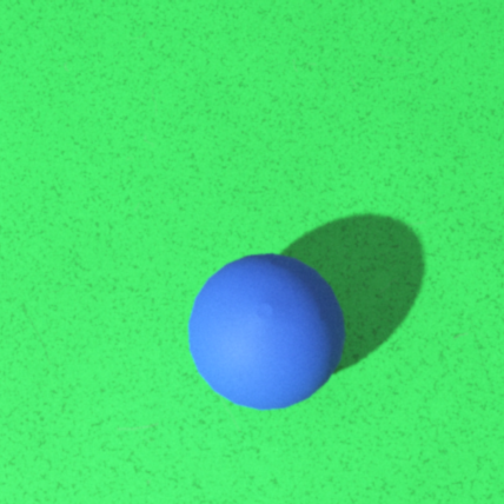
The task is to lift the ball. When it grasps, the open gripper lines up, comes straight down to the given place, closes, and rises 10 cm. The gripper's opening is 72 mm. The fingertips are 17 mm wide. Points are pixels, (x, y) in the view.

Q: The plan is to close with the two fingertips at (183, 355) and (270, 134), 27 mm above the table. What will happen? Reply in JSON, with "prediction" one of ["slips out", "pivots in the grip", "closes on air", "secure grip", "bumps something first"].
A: {"prediction": "bumps something first"}
